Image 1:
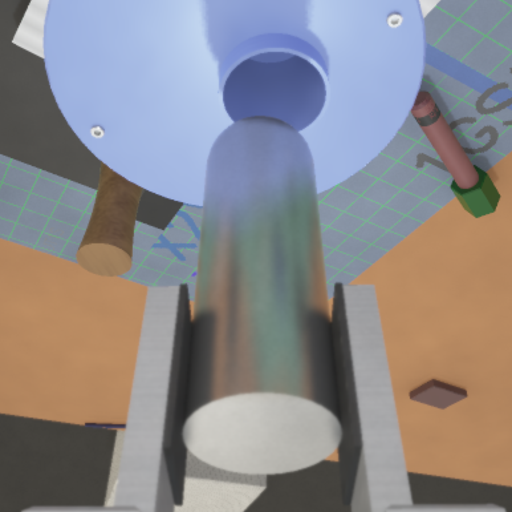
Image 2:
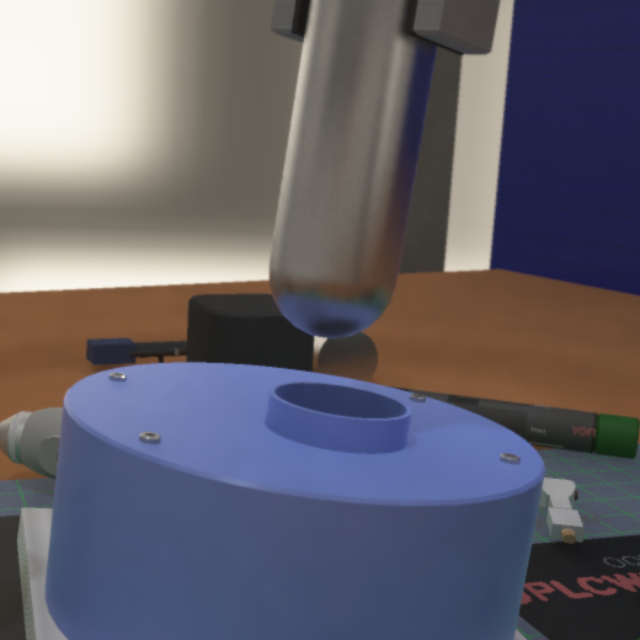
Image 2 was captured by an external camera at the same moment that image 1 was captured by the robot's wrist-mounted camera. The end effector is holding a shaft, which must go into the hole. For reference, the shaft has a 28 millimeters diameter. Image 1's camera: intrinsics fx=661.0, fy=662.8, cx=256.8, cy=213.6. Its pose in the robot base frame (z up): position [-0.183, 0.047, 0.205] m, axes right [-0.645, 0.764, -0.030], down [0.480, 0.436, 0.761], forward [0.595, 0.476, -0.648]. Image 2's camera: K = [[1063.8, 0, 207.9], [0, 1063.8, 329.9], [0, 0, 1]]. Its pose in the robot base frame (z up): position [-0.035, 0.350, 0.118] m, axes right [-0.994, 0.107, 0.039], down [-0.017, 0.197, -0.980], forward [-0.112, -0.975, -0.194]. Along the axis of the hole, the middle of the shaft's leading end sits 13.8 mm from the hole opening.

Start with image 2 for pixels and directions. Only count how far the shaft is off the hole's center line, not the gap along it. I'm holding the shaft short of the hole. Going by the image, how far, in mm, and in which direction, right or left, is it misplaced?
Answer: 5.9 mm, left

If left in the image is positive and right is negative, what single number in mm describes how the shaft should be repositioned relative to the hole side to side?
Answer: -5.9 mm

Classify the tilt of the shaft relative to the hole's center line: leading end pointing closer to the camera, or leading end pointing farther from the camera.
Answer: Closer

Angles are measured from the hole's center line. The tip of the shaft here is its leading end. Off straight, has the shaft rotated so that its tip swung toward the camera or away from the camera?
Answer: Toward the camera

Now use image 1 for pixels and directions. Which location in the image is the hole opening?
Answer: (274, 96)

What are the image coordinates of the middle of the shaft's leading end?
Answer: (260, 138)

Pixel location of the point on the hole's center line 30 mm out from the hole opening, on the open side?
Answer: (278, 167)

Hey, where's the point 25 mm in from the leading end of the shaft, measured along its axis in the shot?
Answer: (260, 199)

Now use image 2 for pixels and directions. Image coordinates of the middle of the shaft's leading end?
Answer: (322, 336)

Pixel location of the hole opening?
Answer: (340, 399)

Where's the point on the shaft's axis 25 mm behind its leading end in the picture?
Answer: (340, 223)

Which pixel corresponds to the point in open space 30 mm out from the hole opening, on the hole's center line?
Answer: (360, 266)

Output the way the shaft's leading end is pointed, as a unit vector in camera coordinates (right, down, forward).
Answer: [-0.15, 0.98, 0.13]

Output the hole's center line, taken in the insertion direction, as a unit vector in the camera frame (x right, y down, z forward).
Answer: [-0.12, 0.98, 0.18]

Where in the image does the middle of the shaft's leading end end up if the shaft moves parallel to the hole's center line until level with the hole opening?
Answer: (313, 396)

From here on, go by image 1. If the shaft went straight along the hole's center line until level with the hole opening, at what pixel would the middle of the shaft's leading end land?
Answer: (259, 108)

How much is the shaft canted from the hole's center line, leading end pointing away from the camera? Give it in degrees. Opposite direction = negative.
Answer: 3

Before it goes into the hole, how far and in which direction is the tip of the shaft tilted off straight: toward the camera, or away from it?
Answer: 3° away from the camera
